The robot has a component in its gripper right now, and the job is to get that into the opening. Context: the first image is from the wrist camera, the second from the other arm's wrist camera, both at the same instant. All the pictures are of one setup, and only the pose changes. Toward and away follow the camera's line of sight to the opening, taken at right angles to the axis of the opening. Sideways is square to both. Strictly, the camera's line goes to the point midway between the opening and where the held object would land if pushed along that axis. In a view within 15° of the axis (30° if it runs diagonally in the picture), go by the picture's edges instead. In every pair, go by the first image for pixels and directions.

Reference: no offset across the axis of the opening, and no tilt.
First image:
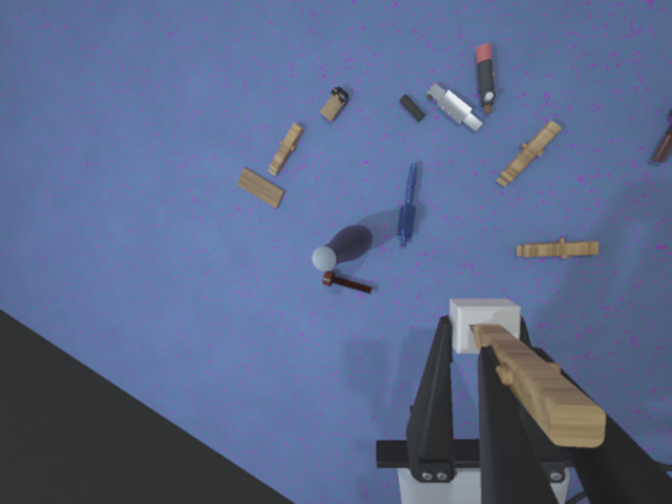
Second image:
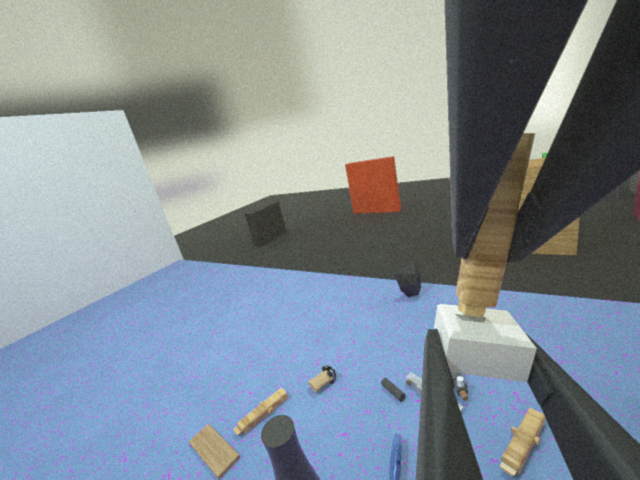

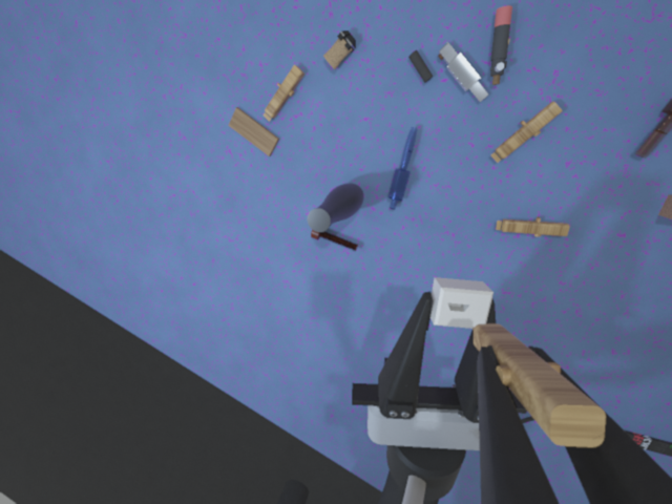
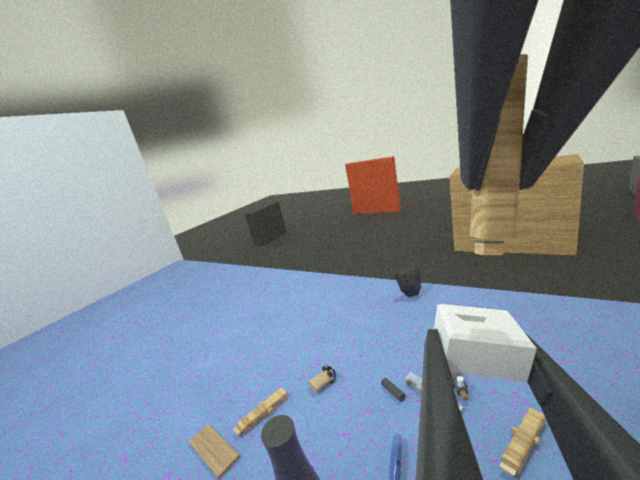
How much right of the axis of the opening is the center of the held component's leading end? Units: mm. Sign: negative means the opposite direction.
3.6
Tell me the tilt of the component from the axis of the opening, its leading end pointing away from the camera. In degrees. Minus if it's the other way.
10

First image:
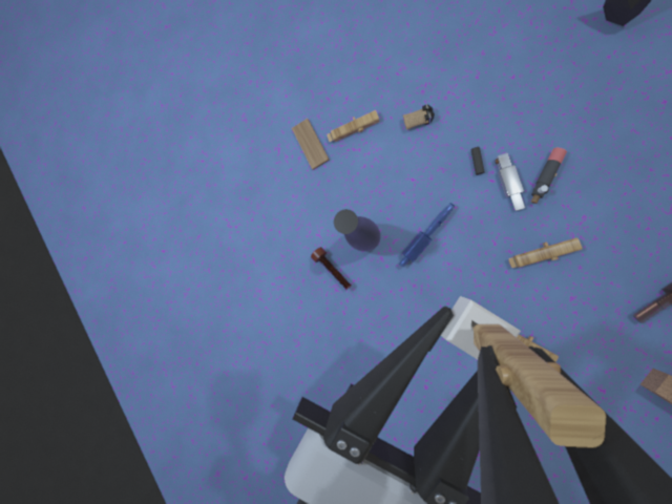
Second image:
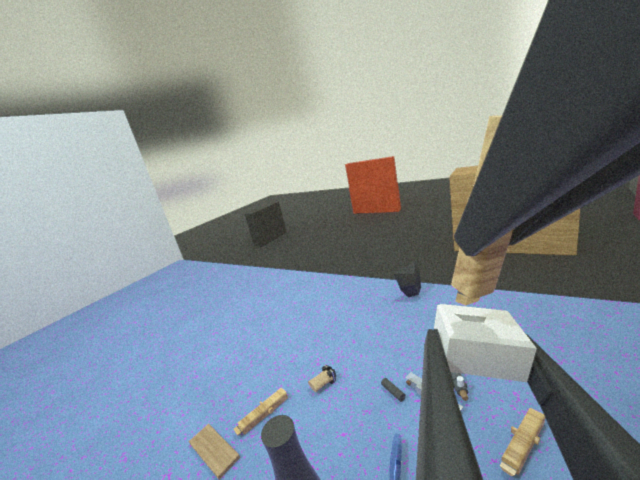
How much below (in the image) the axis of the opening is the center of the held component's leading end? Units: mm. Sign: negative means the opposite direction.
-0.6
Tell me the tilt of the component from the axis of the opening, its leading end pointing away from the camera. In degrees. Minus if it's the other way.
0
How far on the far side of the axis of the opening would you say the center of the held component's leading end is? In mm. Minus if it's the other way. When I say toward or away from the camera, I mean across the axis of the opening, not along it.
-2.0
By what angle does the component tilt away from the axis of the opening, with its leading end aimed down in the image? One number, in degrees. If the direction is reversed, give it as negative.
-9
